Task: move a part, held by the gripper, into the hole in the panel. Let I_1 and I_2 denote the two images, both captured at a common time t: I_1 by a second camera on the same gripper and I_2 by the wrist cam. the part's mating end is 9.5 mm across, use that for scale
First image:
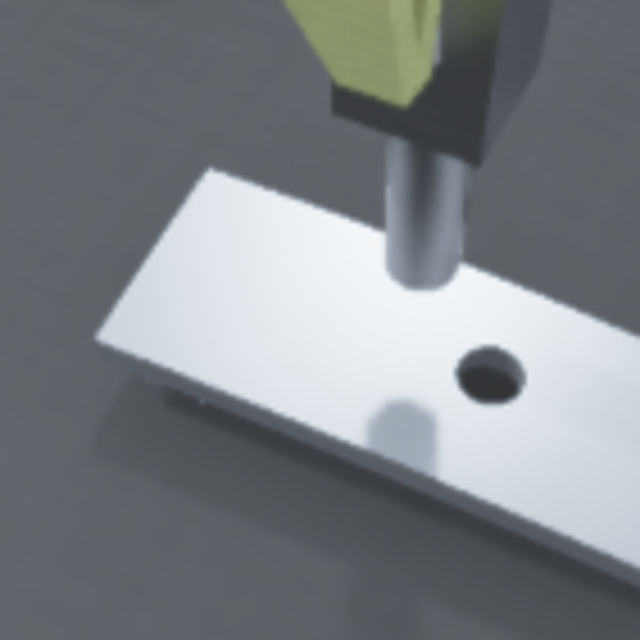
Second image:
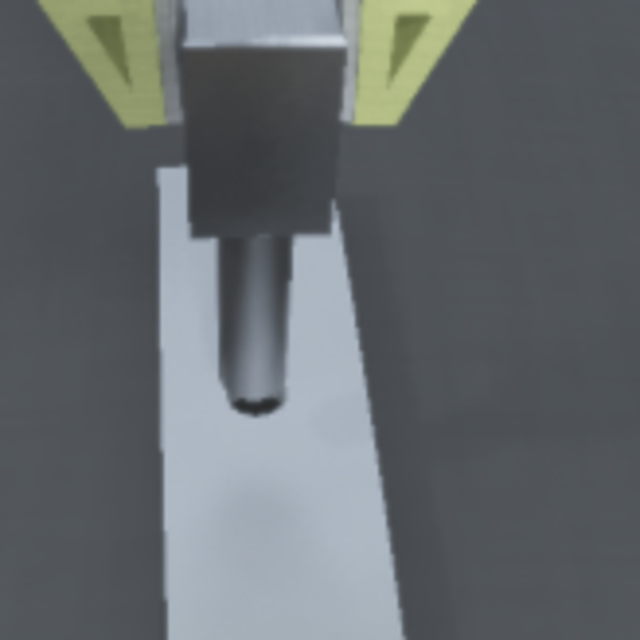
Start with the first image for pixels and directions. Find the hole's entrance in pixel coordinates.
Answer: (490, 375)
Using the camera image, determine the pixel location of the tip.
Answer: (422, 261)
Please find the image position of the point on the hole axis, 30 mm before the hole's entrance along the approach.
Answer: (519, 244)
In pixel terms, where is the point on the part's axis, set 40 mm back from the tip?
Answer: (442, 42)
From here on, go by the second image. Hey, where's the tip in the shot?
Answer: (252, 374)
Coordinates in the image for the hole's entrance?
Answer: (256, 393)
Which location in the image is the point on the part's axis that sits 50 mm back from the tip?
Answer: (258, 75)
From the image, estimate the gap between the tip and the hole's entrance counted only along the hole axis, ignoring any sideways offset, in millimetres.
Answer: 17.6 mm
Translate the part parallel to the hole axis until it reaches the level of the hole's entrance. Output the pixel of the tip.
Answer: (254, 451)
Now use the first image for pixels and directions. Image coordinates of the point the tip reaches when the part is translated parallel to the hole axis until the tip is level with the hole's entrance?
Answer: (413, 336)
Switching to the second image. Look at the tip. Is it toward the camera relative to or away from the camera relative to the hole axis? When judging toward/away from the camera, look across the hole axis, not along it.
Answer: Toward
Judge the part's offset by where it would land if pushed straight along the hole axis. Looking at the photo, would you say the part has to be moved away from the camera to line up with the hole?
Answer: Yes
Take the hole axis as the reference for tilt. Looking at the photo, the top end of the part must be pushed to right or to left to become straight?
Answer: left
